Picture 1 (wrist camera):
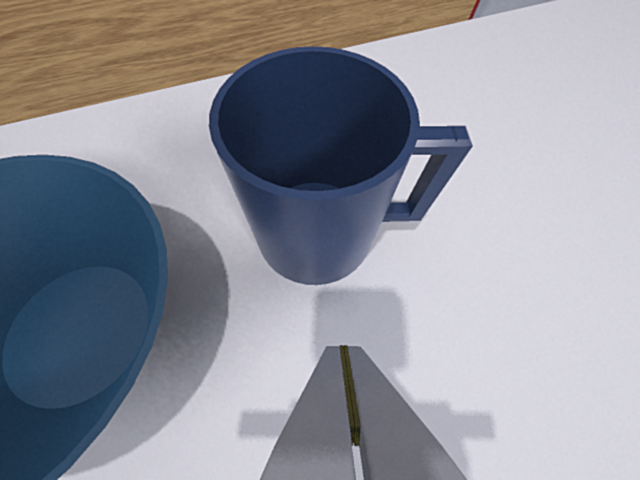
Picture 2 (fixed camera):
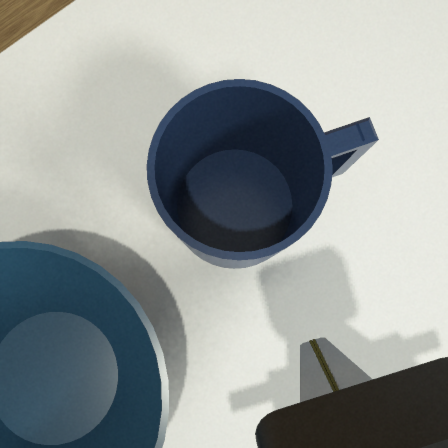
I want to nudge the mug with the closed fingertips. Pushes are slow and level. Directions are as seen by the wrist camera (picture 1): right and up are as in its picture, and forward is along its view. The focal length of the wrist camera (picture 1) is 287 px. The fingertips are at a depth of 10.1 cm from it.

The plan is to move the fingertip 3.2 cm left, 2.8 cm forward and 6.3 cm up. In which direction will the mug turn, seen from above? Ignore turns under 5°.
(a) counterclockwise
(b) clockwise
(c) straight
b

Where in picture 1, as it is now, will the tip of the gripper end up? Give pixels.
[266, 189]

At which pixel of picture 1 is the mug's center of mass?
[325, 194]

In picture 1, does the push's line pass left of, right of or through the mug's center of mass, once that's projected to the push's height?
Left of it

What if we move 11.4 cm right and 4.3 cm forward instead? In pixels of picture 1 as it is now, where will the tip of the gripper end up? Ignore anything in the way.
[562, 318]

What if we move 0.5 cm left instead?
[329, 352]

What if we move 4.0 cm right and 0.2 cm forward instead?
[453, 349]

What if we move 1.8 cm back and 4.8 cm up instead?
[348, 211]

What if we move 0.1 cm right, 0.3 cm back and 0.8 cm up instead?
[346, 331]

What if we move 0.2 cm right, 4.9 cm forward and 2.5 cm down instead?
[339, 363]

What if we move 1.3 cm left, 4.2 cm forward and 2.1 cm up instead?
[310, 277]

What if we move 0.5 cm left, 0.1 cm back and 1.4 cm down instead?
[330, 392]
